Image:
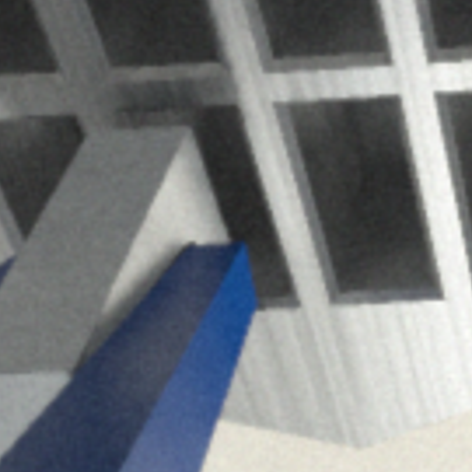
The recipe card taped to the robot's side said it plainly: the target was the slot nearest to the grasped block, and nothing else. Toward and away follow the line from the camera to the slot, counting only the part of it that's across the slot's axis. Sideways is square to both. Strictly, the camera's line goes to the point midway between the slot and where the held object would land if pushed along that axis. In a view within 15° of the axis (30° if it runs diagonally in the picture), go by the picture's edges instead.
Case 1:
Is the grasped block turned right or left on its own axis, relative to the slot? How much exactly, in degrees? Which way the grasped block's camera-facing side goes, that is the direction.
0°
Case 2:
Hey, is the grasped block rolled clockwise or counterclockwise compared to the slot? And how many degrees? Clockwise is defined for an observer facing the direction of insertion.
0°
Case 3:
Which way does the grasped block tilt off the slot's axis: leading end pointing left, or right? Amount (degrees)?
0°
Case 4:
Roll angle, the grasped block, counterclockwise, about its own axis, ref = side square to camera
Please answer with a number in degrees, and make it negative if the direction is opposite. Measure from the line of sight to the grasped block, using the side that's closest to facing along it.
33
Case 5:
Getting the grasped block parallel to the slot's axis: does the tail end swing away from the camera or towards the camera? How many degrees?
0°
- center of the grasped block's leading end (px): (175, 224)
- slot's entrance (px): (212, 215)
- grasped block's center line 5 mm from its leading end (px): (161, 256)
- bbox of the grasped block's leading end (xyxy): [90, 124, 253, 314]
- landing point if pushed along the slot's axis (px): (182, 209)
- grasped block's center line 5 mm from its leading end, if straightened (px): (161, 256)
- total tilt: 0°
